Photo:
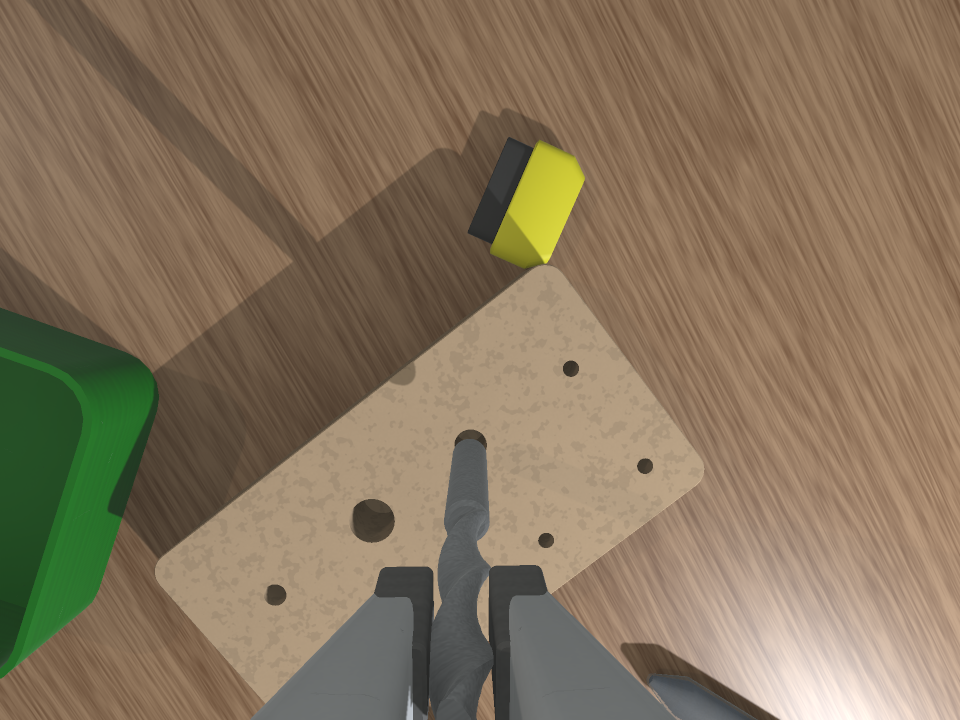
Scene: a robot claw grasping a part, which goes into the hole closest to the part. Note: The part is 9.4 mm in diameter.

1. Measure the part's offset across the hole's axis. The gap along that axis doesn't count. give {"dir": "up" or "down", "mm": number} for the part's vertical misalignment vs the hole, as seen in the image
{"dir": "up", "mm": 2}
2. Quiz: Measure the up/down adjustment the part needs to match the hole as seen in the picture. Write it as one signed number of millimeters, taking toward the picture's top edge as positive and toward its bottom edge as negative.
-2 mm
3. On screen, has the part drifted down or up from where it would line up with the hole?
Up
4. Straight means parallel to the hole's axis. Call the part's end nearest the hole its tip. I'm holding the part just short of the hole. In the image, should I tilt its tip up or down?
Down
